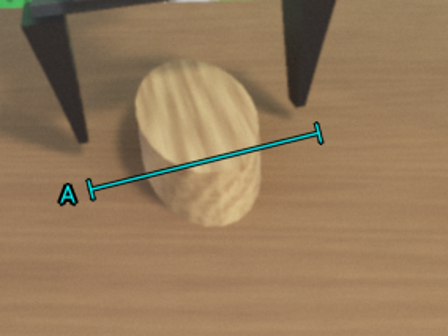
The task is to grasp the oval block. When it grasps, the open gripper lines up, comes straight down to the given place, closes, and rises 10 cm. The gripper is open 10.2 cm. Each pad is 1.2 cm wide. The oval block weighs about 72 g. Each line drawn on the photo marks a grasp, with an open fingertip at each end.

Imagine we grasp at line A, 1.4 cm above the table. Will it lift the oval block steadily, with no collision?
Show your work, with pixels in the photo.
Open fingertips: (90, 189) and (318, 133)
Way in: clear.
The fingers overlap it by 1.1 cm from their tips.
Width at the pads: 4.8 cm
Once gripped, the pads press on it about 10° from head-on.
Weight: about 72 g
Center of mass: (196, 130), 3.0 cm horizontally from the middle of where it's gripped
The pads can hold that.
Answer: Yes.
